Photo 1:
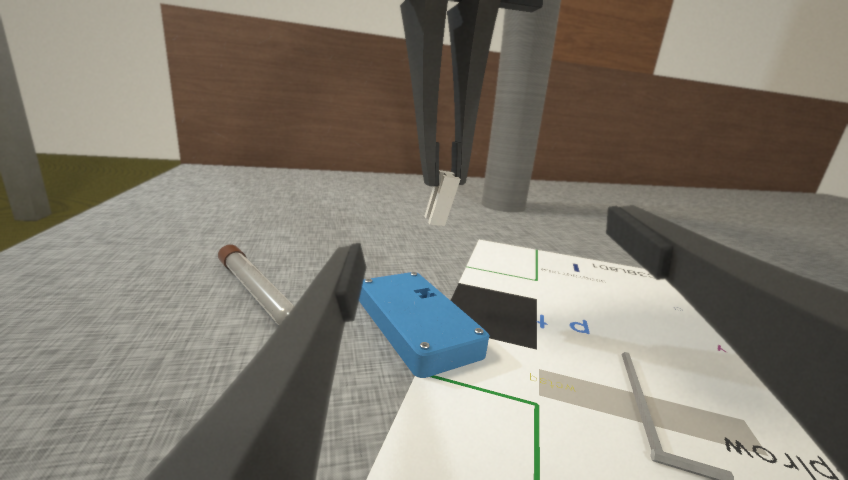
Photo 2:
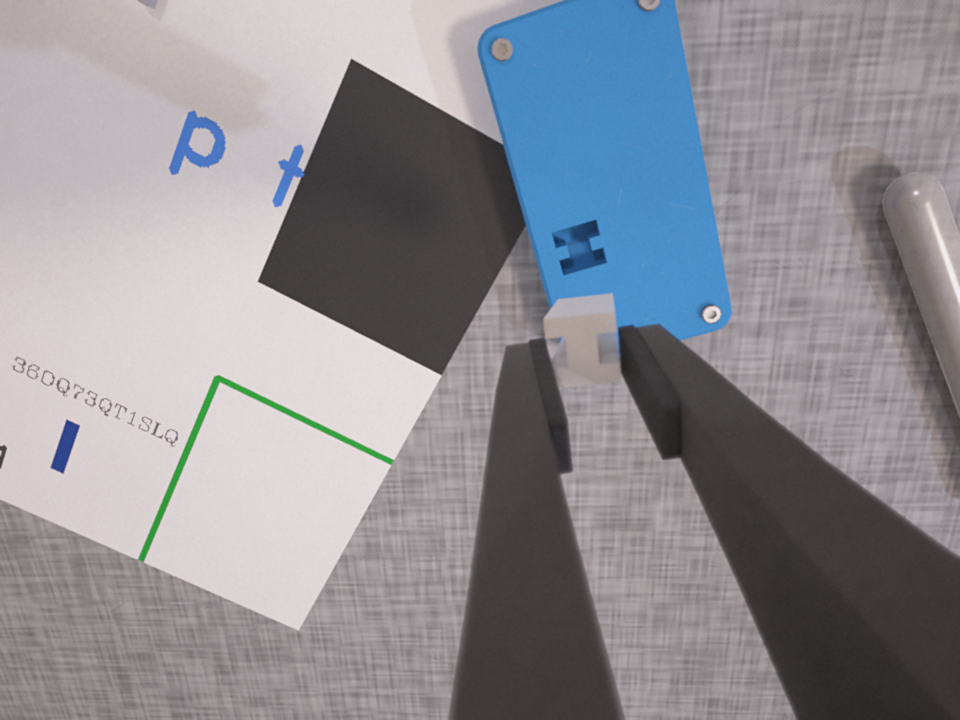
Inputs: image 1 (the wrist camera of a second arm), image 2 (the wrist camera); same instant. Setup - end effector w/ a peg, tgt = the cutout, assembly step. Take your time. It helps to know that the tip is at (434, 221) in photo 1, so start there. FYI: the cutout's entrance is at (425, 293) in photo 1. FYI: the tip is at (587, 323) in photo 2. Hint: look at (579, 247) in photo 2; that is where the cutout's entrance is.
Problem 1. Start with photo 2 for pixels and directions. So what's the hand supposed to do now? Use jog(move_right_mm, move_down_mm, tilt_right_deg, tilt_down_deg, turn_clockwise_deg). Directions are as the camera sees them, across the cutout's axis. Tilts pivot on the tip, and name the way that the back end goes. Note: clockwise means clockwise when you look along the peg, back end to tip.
jog(2.6, -4.8, 8, 10, -9)
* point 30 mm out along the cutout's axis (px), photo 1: (429, 248)
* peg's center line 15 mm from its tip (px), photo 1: (441, 198)
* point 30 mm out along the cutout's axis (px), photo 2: (593, 277)
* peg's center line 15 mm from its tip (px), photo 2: (585, 335)
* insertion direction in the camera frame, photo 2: [0.05, -0.36, 0.93]
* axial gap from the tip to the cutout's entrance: 45.3 mm
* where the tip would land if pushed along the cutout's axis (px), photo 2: (568, 267)
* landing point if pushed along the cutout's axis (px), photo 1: (427, 289)
